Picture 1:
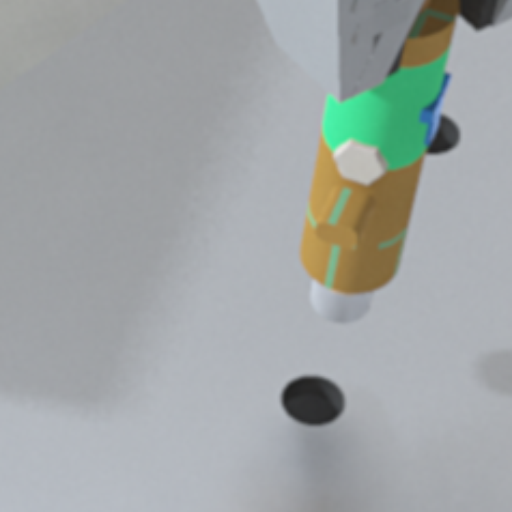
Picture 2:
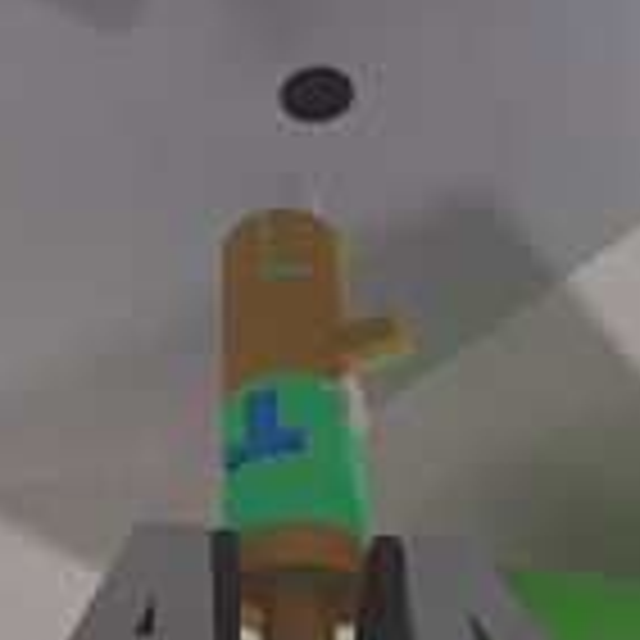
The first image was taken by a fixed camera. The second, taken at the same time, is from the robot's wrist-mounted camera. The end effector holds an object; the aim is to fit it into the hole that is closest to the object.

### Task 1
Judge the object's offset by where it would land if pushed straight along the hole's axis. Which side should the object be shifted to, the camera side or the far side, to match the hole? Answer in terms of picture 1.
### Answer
The camera side, 3.5 mm.
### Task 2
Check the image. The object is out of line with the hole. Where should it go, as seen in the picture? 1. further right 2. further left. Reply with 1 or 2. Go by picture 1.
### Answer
2
